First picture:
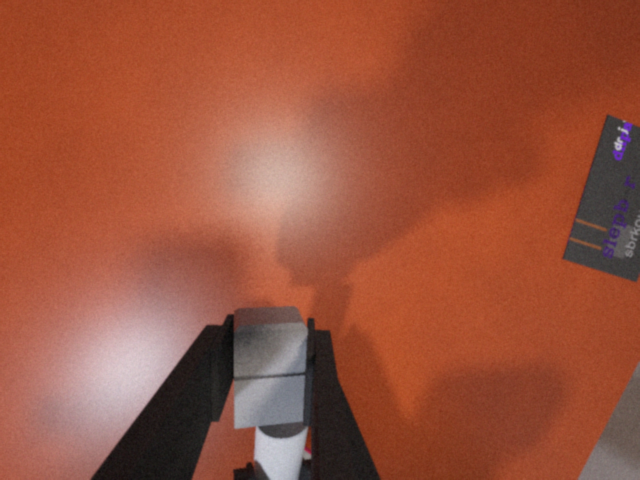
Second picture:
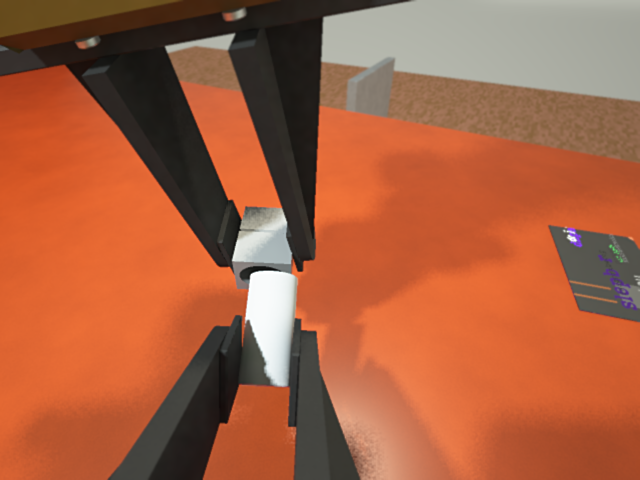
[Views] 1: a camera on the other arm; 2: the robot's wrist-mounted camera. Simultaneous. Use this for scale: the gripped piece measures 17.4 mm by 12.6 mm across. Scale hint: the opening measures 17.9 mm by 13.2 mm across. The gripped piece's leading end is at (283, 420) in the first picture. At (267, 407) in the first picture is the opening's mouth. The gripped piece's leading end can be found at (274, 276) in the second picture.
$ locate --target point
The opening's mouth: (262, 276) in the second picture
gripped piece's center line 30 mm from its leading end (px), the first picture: (277, 469)
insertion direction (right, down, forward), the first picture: [0.04, -0.98, -0.19]
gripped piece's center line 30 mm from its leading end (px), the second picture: (266, 361)
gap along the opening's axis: 3 mm
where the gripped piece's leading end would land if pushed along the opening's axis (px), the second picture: (274, 271)
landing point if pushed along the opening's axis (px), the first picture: (283, 413)
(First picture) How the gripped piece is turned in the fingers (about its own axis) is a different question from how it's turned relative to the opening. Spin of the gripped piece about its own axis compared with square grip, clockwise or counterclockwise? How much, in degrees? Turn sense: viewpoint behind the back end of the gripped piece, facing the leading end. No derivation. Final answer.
0°
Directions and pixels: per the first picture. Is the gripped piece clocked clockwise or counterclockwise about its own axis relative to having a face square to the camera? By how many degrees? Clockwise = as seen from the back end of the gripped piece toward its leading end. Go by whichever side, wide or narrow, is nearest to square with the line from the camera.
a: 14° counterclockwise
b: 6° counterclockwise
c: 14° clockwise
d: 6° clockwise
c
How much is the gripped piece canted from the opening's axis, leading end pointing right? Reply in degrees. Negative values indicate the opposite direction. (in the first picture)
3
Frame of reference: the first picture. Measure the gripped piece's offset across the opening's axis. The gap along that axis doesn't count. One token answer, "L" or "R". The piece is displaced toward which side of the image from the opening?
R
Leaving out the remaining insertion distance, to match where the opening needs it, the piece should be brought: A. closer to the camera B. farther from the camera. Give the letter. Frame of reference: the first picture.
B
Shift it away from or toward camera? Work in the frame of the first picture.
Away
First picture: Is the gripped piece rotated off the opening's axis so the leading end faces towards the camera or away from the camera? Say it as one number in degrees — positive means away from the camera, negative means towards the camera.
-20
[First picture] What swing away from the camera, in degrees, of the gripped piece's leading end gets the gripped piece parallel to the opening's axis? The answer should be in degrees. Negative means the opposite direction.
20
